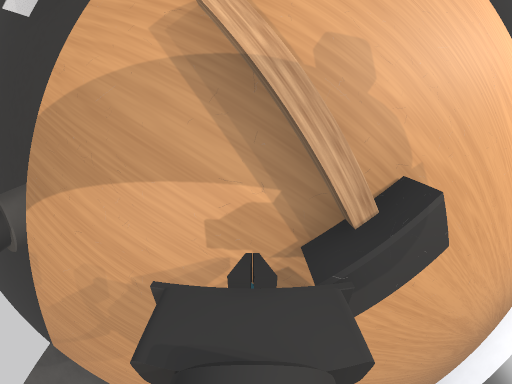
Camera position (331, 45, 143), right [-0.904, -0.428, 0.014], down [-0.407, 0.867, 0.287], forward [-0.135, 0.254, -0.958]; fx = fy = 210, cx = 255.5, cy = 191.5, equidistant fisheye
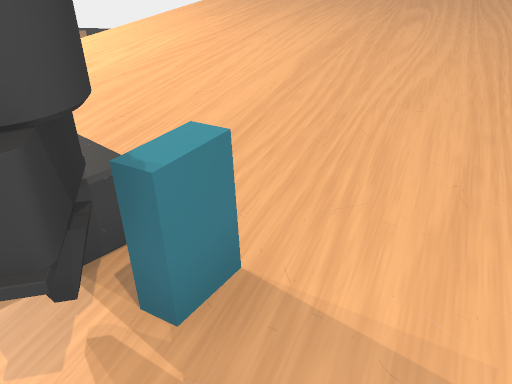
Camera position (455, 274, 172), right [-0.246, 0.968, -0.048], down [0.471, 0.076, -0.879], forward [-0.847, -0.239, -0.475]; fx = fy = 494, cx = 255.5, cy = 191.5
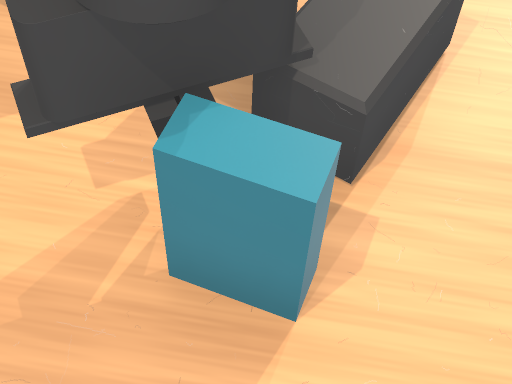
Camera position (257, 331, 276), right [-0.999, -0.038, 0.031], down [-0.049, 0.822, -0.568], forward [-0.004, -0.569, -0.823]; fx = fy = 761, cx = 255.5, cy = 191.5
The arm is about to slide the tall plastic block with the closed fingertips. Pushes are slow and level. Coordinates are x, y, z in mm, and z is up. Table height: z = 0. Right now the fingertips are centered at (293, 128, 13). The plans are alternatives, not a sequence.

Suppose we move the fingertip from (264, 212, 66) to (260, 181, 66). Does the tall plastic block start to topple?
Yes.

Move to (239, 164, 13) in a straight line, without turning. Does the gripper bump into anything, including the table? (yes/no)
yes

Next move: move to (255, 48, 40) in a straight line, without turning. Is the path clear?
Yes
